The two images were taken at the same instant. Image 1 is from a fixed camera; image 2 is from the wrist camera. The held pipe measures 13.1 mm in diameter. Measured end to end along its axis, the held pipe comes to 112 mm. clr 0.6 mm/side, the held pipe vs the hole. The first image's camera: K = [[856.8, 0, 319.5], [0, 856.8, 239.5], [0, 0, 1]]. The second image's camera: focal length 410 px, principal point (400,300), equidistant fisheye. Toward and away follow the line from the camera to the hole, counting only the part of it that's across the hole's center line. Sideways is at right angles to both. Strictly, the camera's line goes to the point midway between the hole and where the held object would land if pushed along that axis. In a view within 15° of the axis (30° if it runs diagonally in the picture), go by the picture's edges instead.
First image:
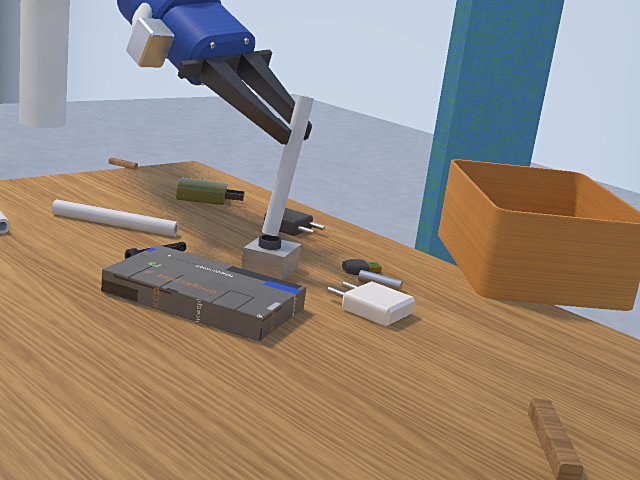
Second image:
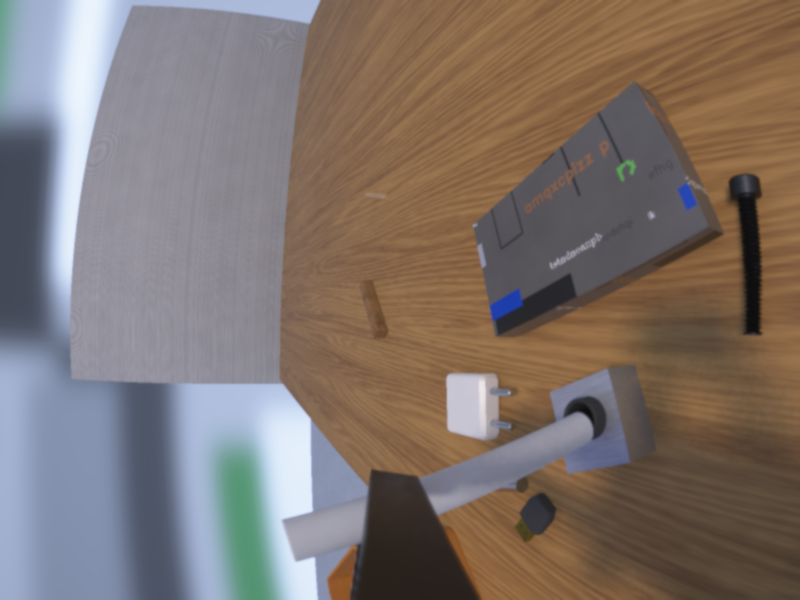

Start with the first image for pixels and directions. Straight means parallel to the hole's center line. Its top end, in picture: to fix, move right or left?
left

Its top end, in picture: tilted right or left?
right

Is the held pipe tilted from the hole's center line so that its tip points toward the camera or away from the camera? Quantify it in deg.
7° toward

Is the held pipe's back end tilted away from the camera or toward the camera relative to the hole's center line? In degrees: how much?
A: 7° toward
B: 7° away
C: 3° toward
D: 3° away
B

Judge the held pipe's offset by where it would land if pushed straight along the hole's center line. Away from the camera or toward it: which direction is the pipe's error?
Away from the camera.

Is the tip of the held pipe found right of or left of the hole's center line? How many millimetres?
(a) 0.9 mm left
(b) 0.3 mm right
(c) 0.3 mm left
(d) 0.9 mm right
a

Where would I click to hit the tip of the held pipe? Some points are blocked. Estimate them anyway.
(269,233)

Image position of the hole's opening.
(270,238)

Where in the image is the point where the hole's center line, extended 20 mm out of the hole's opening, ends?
(273,214)

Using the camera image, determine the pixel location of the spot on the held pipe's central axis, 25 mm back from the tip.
(277,203)

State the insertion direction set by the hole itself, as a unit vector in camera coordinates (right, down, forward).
[-0.12, 0.94, 0.32]

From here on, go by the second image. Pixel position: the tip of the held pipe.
(580,428)

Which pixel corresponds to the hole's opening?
(578,420)

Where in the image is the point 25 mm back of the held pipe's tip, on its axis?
(533,451)

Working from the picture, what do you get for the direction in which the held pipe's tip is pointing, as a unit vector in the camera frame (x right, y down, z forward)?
[0.90, -0.15, 0.41]

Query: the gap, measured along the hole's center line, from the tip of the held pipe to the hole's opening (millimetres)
2.5

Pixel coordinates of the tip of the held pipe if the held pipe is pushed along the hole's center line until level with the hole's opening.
(584,427)

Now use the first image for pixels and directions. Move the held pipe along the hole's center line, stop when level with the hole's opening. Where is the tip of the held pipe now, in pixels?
(269,236)

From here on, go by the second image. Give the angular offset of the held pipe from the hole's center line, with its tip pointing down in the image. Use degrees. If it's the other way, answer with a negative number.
-10

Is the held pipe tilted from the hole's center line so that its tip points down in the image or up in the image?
Up

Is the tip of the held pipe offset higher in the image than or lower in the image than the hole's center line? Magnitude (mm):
3.1 mm lower

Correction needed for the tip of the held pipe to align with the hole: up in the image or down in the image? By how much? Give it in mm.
3.1 mm up
